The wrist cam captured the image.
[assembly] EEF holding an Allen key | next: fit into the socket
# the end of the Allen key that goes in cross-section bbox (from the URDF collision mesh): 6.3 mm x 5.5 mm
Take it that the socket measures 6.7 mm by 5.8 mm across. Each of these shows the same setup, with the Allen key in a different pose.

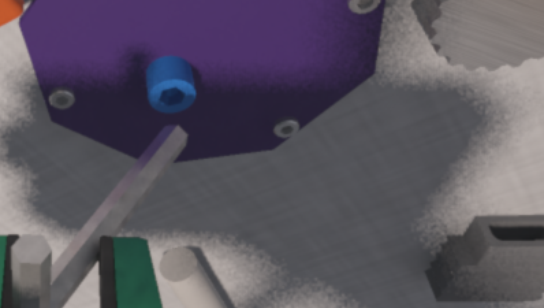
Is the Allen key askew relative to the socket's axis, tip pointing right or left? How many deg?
30° right

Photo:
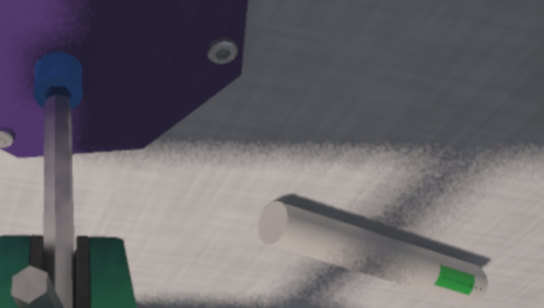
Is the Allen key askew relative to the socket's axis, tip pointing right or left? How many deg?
1° left

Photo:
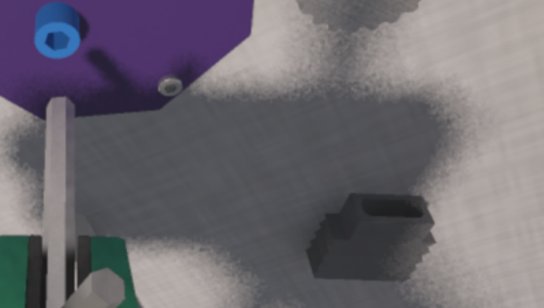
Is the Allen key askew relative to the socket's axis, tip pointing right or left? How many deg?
0°

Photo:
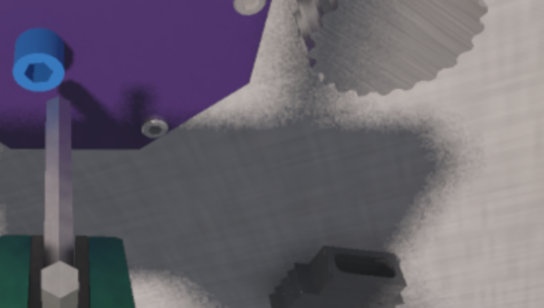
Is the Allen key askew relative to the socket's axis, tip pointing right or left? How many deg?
1° left
